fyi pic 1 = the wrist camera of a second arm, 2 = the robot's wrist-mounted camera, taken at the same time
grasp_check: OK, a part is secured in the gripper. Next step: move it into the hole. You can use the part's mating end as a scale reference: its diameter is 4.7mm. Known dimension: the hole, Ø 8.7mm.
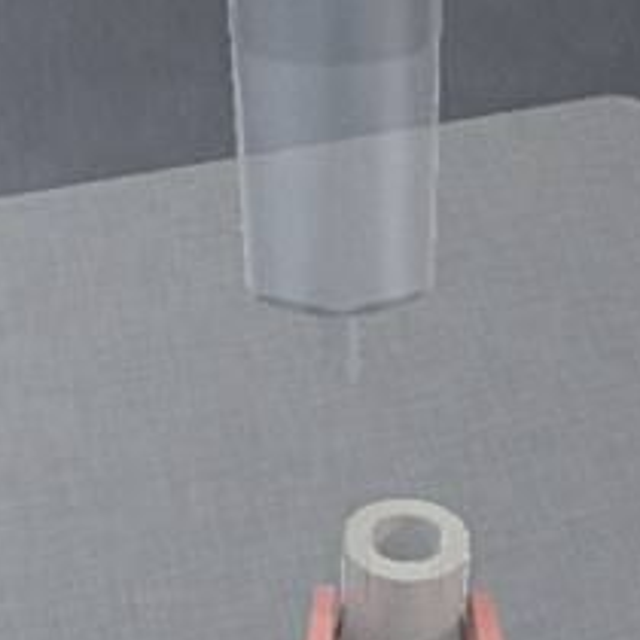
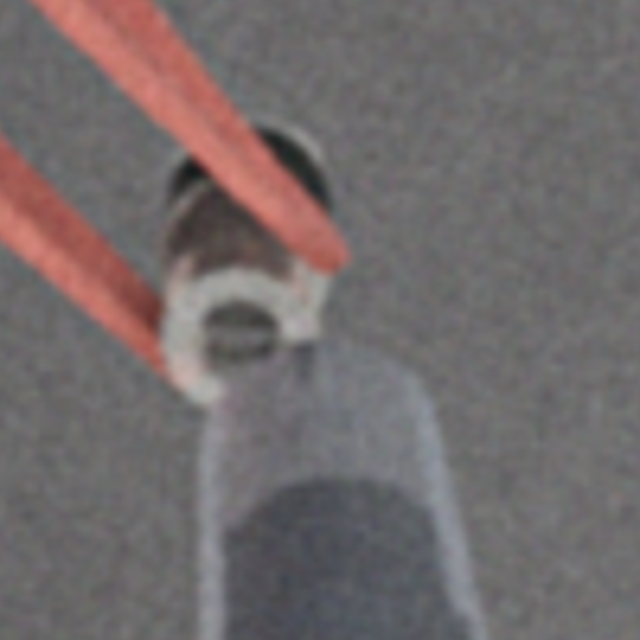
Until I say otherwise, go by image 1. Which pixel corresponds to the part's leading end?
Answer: [342, 377]

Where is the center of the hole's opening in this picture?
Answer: [406, 537]

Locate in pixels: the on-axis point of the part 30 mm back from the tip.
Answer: [336, 98]

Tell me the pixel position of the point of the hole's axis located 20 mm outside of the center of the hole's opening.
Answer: [414, 386]

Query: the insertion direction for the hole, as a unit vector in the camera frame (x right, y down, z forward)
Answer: [-0.03, 0.88, 0.48]

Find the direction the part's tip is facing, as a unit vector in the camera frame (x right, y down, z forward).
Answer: [0.01, 0.89, 0.46]

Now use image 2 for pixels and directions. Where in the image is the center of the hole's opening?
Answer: [238, 342]

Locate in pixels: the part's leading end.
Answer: [314, 390]

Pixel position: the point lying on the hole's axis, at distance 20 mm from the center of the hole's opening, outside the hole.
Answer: [231, 429]

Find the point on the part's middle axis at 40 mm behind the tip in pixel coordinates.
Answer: [340, 618]

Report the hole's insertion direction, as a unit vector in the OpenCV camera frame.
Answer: [0.02, -0.31, 0.95]

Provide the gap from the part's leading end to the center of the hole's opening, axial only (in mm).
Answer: 19.7 mm

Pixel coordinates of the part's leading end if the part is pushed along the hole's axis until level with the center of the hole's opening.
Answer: [314, 307]

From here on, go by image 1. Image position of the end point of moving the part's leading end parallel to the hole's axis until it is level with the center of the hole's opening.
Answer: [339, 524]

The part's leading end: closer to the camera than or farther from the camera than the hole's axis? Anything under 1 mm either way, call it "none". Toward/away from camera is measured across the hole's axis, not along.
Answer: Farther

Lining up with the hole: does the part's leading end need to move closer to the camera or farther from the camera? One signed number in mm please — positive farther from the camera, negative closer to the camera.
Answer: -1.9

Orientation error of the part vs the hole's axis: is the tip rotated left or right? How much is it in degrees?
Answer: Right, 2°

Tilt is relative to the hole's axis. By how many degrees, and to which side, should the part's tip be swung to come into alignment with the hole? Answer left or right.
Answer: 2 degrees, left
